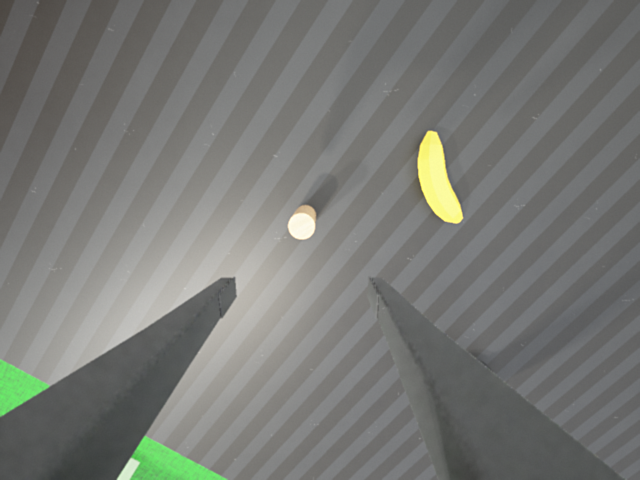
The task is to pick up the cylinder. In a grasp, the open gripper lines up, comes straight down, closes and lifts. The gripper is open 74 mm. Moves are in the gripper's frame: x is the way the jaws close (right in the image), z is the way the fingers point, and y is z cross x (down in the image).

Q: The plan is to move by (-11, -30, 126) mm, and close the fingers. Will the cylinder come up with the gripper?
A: No.
